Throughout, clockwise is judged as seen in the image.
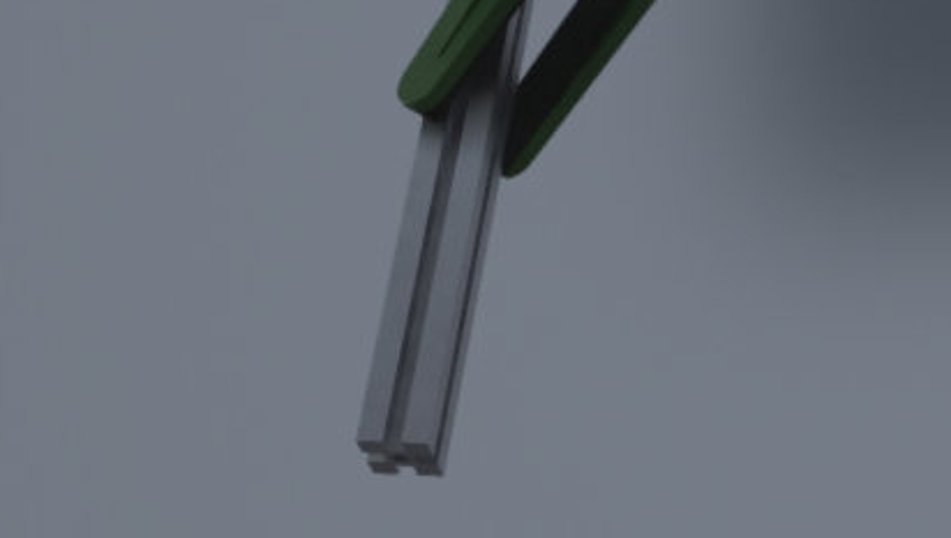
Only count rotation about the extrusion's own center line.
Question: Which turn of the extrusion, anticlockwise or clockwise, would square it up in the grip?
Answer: Anticlockwise
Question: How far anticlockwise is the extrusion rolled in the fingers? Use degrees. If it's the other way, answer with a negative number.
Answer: -31
